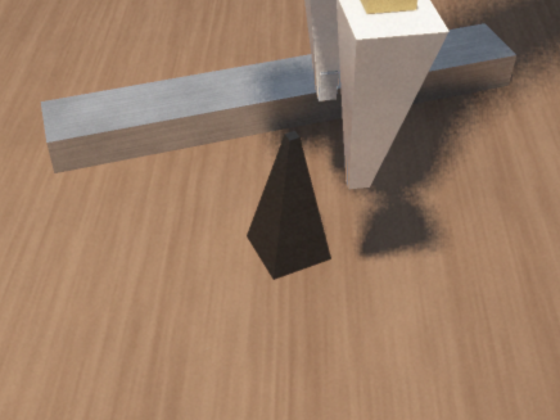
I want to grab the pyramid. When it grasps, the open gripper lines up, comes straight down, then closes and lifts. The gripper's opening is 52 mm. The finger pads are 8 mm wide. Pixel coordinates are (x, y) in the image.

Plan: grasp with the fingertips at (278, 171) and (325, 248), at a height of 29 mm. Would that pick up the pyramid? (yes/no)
yes
